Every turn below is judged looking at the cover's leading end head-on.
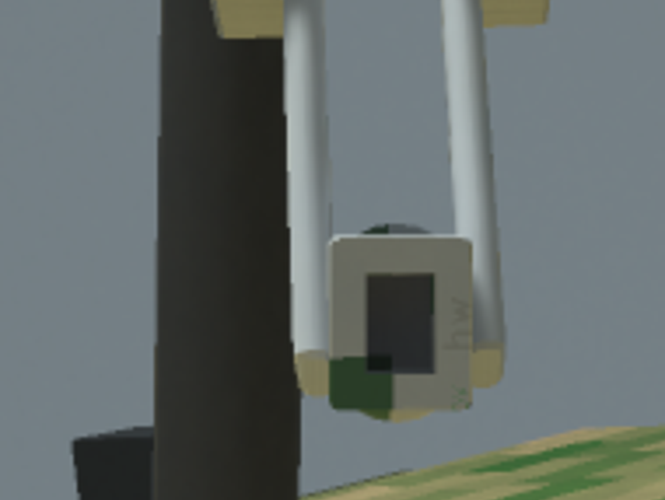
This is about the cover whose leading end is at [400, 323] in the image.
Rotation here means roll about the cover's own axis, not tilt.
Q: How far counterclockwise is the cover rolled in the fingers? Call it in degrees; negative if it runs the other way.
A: -2
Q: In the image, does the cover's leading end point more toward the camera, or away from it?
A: Toward
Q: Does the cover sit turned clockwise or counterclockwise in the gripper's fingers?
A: Clockwise
